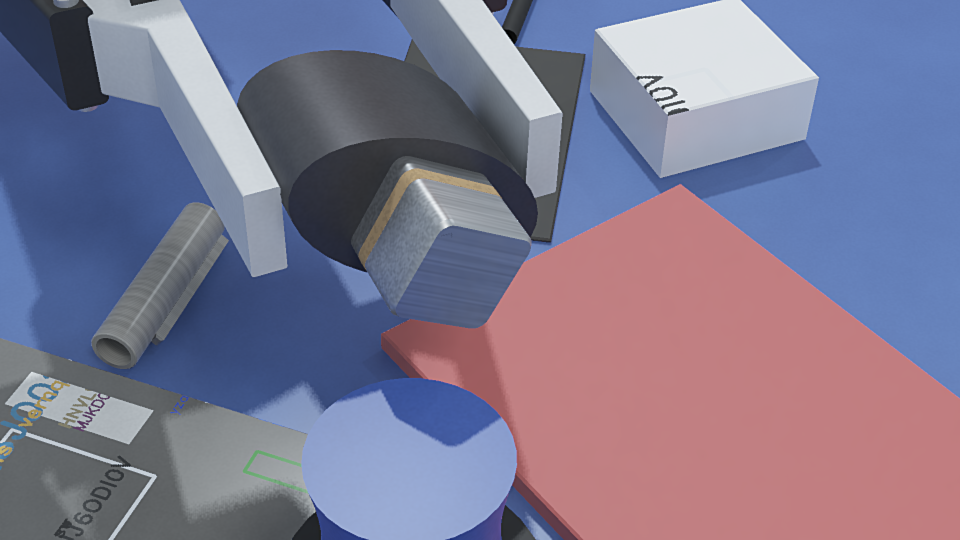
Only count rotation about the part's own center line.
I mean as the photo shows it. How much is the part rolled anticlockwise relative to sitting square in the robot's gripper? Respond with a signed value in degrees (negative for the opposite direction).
-31
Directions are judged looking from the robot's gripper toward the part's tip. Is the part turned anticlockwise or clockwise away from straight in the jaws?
Anticlockwise
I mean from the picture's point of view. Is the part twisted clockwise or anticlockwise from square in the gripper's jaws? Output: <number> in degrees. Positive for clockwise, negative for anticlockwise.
31
